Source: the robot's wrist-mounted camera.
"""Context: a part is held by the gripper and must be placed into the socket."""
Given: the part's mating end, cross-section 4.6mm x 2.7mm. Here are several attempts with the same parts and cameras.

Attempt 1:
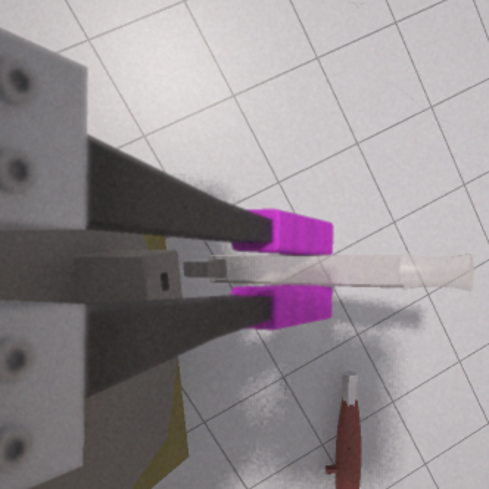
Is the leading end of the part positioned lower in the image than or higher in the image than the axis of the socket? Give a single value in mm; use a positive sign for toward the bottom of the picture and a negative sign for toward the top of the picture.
-3.5
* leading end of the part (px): (187, 268)
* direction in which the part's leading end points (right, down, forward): [-0.95, -0.02, 0.32]

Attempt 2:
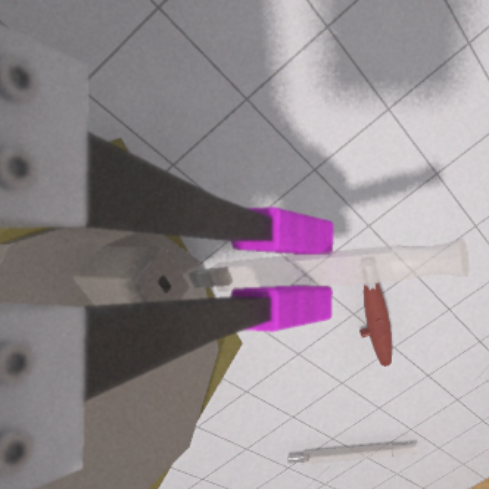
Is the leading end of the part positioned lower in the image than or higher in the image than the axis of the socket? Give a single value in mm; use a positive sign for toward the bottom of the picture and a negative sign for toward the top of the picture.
-1.8
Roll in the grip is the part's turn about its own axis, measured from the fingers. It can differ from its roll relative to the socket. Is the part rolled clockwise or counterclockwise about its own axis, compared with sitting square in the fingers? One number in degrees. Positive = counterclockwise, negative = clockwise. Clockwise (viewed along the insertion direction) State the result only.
29
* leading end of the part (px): (194, 278)
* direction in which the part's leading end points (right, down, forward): [-0.91, 0.06, 0.41]

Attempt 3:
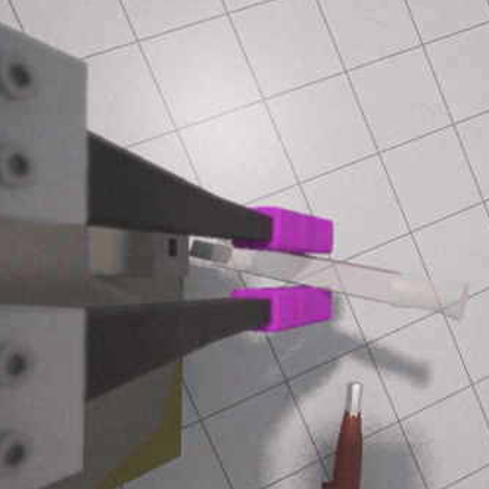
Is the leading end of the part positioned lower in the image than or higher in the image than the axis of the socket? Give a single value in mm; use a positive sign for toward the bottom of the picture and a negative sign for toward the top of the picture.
0.2
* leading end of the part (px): (194, 248)
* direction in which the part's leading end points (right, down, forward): [-0.90, -0.17, 0.39]

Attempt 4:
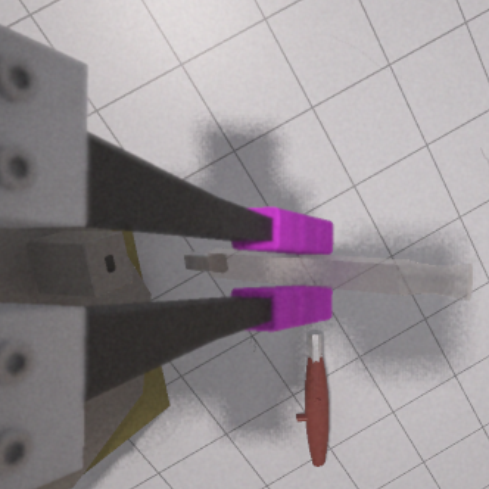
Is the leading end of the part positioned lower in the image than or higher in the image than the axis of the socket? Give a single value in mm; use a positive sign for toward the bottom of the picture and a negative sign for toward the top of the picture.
-1.5
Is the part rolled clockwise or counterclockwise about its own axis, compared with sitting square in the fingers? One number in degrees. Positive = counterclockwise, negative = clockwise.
20
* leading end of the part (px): (188, 260)
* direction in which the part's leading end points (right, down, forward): [-0.94, -0.07, 0.33]

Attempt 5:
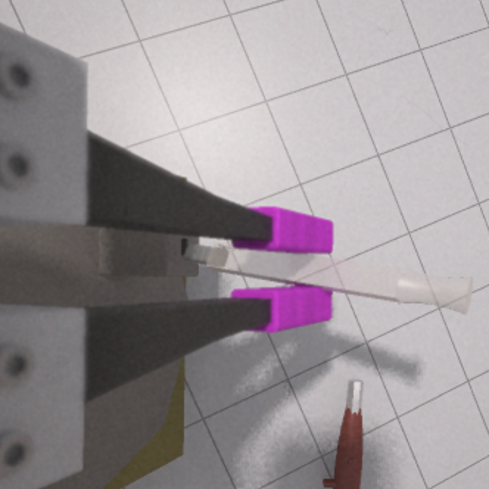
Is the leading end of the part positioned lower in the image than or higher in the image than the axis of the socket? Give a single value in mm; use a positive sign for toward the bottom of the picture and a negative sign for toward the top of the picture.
1.3
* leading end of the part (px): (188, 252)
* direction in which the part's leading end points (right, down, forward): [-0.94, -0.14, 0.32]

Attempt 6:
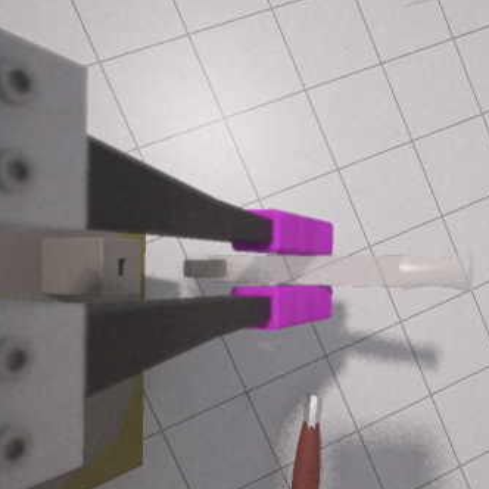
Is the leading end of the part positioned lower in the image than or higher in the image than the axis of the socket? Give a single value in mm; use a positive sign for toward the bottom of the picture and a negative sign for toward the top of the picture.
0.0
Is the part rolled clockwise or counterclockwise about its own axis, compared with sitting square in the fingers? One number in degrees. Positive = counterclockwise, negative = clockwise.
0
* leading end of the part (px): (187, 268)
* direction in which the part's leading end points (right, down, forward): [-0.95, -0.02, 0.32]

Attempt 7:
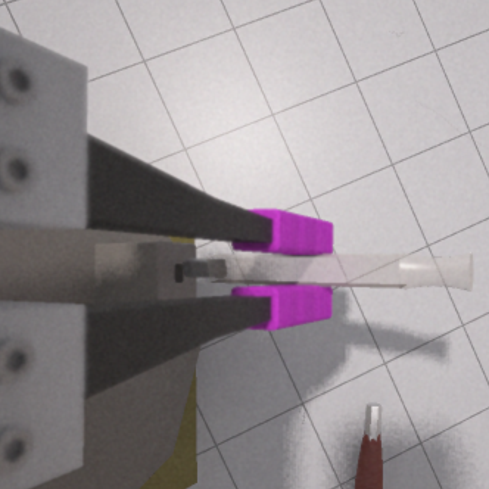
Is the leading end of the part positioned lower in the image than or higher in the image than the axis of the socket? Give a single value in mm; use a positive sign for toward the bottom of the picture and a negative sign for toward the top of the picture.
-1.2
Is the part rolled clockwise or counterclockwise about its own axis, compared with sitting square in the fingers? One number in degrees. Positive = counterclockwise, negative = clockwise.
12
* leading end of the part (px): (187, 268)
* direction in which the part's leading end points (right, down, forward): [-0.95, -0.02, 0.32]

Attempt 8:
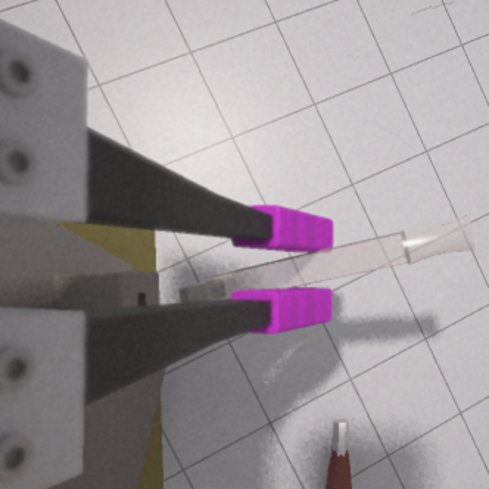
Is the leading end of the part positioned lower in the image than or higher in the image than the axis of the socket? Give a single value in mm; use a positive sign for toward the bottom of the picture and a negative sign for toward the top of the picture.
-1.0
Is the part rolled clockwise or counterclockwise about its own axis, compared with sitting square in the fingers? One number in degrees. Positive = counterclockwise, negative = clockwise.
-1
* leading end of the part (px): (183, 296)
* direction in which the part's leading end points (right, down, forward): [-0.95, 0.20, 0.22]
